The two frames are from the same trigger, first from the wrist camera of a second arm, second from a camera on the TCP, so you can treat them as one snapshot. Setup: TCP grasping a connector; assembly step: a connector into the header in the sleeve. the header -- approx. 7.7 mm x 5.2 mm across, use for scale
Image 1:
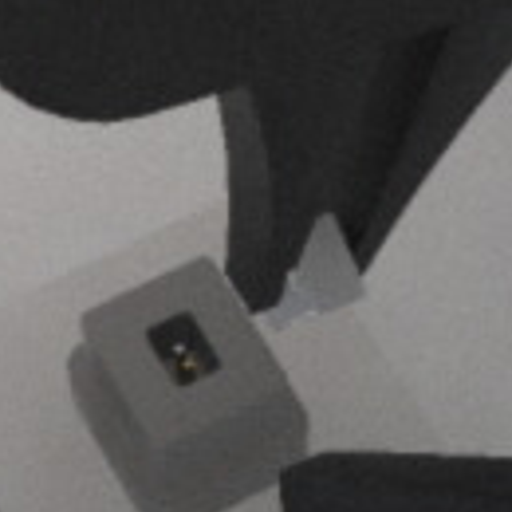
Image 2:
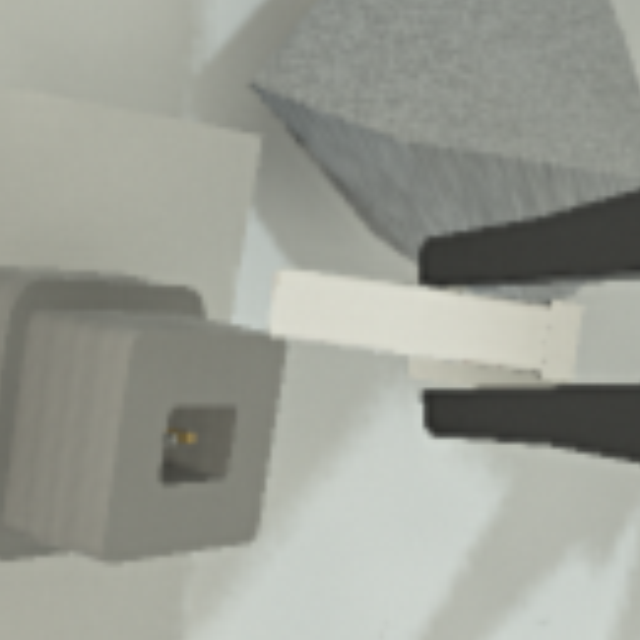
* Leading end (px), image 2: [276, 301]

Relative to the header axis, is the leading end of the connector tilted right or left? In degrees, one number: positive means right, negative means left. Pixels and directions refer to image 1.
-13
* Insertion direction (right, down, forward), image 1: [-0.03, 0.57, 0.82]
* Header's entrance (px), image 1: [183, 349]
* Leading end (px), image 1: [277, 292]
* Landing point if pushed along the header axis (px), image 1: [278, 311]
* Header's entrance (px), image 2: [199, 444]
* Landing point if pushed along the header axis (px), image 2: [231, 292]

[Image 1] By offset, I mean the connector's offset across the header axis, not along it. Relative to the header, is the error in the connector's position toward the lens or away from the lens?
Away from the lens

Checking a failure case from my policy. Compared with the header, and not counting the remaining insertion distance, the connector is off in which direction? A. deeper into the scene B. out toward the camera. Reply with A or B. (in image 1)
A

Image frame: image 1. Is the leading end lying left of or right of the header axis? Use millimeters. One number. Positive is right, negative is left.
10

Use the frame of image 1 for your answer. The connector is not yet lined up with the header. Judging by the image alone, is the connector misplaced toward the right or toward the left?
Toward the right

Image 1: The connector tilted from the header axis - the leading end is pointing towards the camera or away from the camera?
Away

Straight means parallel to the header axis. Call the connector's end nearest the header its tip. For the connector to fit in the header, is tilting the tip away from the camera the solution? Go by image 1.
No
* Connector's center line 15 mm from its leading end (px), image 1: [314, 271]
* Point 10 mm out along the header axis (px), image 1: [177, 297]

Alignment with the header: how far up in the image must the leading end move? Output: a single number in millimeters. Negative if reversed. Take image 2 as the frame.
-10

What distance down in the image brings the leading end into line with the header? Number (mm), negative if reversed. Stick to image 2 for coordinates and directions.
10
